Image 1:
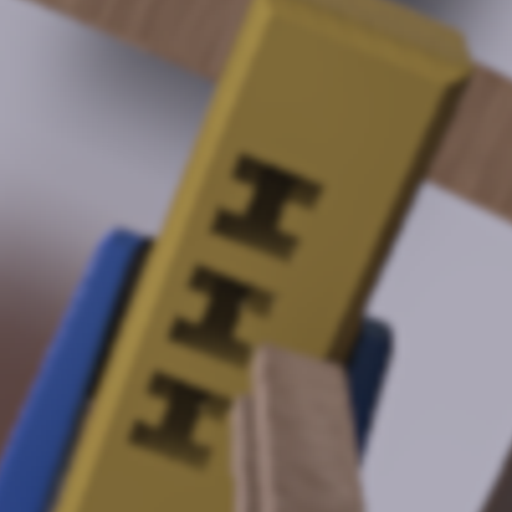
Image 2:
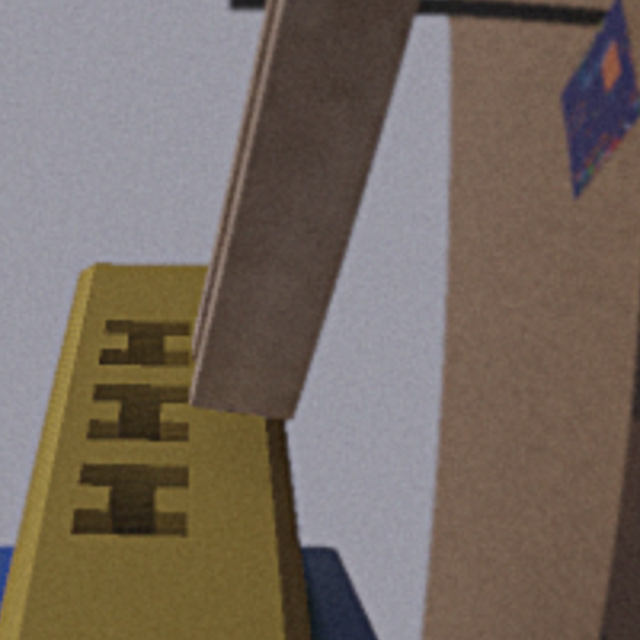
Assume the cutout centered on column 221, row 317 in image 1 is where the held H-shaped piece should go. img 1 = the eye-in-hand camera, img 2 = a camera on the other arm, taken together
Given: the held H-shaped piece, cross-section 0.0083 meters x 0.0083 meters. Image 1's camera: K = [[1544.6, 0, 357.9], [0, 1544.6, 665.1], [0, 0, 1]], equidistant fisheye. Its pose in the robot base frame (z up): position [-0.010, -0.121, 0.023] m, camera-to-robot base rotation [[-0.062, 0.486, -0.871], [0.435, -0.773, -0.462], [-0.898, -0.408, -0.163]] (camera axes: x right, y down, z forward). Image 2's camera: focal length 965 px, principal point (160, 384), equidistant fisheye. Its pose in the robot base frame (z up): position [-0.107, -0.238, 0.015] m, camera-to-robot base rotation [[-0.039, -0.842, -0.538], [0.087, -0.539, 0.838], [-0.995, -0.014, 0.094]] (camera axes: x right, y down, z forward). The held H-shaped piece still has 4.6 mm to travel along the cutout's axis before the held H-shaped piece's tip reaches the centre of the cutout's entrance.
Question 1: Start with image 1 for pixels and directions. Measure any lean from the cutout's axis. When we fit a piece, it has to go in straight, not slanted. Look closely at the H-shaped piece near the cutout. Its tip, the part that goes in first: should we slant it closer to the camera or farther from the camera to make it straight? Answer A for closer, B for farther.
B
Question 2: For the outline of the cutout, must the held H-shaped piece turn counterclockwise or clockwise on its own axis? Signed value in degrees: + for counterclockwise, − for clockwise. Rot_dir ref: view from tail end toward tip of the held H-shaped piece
-1
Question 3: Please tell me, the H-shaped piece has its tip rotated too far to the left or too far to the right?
Too far to the left.
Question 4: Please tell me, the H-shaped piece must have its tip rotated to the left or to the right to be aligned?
To the right.
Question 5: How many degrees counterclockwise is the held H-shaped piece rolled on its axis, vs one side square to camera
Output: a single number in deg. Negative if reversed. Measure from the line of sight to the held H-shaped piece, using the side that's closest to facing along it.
-26
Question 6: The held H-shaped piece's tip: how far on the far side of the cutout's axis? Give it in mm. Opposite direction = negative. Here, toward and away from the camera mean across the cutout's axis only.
+3.7
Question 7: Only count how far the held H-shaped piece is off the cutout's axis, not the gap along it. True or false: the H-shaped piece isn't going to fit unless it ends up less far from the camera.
True
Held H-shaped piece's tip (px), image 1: (286, 388)
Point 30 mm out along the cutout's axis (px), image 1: (181, 428)
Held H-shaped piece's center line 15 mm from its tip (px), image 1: (294, 469)
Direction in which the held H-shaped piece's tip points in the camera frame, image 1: [-0.08, -0.62, 0.78]
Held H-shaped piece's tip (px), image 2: (239, 386)
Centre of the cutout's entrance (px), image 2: (140, 411)
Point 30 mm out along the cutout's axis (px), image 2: (136, 71)
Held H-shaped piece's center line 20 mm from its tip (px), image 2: (296, 168)
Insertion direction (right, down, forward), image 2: [0.00, 0.84, 0.54]
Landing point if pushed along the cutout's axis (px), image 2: (236, 431)
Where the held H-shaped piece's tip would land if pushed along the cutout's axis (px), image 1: (290, 372)
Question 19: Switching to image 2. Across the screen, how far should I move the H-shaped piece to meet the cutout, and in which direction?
8.4 mm to the left
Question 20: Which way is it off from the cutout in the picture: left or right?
Right
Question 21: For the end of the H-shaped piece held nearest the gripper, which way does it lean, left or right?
right
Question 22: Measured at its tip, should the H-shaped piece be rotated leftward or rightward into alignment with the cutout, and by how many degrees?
Rightward, 9°
